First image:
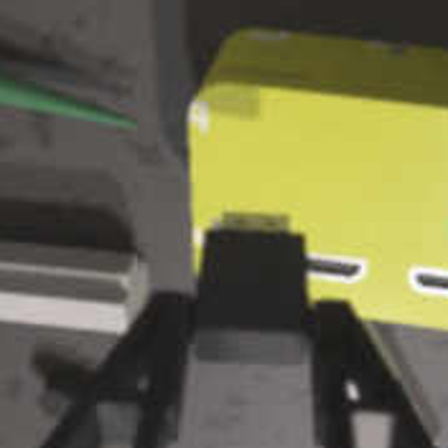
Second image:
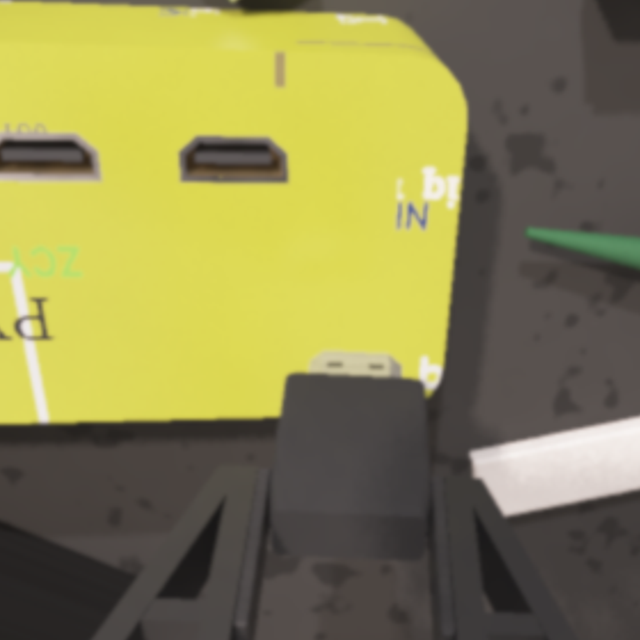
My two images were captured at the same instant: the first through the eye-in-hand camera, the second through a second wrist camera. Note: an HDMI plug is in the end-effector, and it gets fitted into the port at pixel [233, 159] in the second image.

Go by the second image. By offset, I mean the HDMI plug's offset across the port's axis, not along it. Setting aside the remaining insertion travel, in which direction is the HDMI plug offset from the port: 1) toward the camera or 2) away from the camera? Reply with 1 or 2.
2
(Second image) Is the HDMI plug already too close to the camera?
No
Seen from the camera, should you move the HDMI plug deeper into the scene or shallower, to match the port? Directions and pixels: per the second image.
Shallower
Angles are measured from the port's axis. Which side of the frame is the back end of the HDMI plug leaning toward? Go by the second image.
Left
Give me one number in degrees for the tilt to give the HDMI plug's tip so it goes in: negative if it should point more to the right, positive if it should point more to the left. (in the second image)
+8.7°
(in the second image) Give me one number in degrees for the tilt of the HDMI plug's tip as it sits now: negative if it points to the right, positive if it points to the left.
-8.7°
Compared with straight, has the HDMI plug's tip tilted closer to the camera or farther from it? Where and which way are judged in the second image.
Closer to the camera.
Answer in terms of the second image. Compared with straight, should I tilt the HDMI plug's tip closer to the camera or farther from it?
Farther from the camera.
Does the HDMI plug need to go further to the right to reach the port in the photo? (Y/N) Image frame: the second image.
N
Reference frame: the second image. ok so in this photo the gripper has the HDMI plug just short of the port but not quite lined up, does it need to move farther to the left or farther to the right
farther to the left
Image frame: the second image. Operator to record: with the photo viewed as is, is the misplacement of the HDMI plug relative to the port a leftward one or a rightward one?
Rightward
